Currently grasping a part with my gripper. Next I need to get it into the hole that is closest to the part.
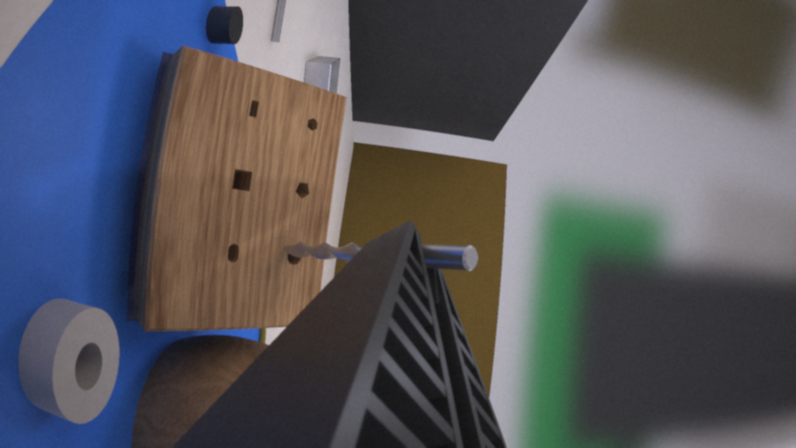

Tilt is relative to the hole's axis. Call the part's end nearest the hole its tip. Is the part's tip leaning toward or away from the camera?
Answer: It's leaning away from the camera.
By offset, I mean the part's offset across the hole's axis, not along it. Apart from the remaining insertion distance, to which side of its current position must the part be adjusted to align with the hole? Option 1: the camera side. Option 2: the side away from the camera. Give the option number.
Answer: 2
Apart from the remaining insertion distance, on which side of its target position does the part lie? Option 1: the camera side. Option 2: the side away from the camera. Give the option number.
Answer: 1
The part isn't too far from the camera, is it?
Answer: No, it isn't.
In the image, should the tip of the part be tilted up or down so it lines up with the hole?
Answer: up
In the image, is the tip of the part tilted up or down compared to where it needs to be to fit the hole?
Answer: down
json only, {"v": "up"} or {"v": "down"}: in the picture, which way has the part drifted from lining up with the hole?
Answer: {"v": "up"}
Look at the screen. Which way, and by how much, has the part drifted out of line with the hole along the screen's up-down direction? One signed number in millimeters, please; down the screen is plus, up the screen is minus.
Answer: -2.6 mm
